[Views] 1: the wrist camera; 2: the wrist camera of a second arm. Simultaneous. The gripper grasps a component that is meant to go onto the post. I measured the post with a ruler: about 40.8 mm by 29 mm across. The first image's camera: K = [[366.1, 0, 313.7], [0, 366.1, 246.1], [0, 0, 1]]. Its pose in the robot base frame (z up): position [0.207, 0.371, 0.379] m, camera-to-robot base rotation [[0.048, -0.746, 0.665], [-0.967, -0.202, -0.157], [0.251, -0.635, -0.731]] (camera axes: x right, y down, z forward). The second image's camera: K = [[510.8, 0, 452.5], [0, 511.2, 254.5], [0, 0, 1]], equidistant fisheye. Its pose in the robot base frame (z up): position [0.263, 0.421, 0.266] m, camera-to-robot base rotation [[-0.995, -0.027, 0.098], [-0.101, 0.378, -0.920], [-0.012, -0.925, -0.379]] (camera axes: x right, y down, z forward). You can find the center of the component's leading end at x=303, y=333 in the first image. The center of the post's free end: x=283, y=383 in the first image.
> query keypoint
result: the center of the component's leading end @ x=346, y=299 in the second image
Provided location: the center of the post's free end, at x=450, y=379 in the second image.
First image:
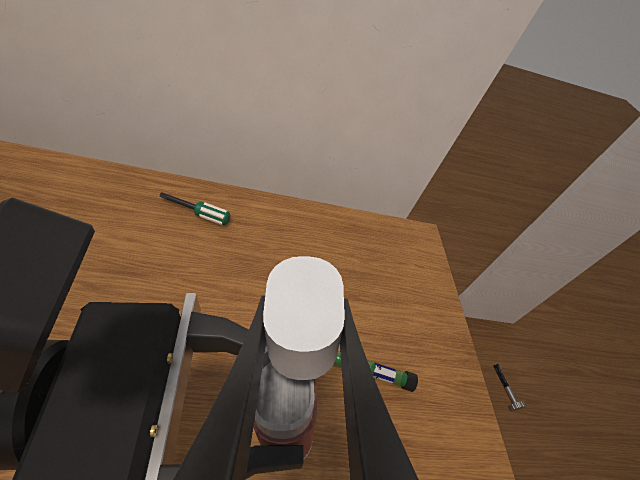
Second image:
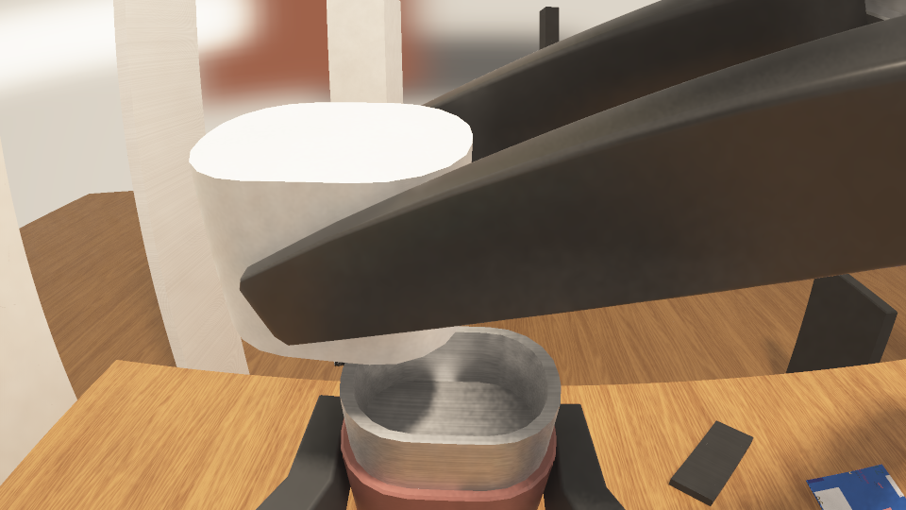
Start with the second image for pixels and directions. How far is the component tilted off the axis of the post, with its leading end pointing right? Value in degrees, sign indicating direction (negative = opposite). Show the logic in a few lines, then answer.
Leading end at x=346, y=299
30 mm back along its center line: x=329, y=149
If it were straight, that would be at x=329, y=149
The difference has a component of 0.0 px left
At about 6.32 px/mm, that's 0.0 / 6.32 = 0.0 mm
Its back end leans asin(0.0 / 30) = 0° that way
=> 0
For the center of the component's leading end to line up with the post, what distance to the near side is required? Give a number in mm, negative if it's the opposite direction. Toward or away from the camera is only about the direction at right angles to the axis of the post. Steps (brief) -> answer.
The second image: leading end at x=346, y=299, post at x=450, y=379
The first image: leading end at x=303, y=333, post at x=283, y=383
Let g be the gap along the axis, d the offset away from the second image's camera, and s the offset to the right in the second image
s ≈ -18.4 mm
In the second image it looks 13.8 mm out along the axis: 0.66 g + 0.74 d + 0.11 s = 13.8
In the first image it looks 11.7 mm across the axis (right is positive): 1.0 d + 0.03 s = 11.7
Solving: g = 10.2 mm, d = 12.3 mm
=> 12.3
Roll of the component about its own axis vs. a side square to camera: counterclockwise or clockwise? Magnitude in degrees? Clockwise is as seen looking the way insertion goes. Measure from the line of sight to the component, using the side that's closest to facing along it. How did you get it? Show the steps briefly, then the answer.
Across its leading end, its midline runs from x=240, y=290 to x=464, y=307
Square to the camera, that would run from x=231, y=313 to x=460, y=284
So it's rolled about 18° clockwise
=> 18° clockwise
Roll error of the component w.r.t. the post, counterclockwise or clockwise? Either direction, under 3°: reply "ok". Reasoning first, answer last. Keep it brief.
Across its leading end, its midline runs from x=240, y=290 to x=464, y=307
Matched to the post, that would run from x=238, y=293 to x=464, y=304
So it's rolled about 2° clockwise
=> ok
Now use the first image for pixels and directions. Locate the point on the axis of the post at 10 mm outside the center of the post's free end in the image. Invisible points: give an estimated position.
x=282, y=376
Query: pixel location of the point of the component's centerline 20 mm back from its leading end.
x=304, y=314
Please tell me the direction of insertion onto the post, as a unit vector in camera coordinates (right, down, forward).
[-0.04, 0.62, 0.79]
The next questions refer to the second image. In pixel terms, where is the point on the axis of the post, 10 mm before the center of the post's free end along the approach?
x=452, y=340
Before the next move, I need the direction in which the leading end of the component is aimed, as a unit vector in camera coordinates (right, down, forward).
[-0.03, 0.82, 0.57]
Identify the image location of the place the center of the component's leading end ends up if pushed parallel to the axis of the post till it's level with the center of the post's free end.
x=351, y=338
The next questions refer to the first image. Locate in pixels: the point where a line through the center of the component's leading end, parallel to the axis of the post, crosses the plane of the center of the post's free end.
x=303, y=342
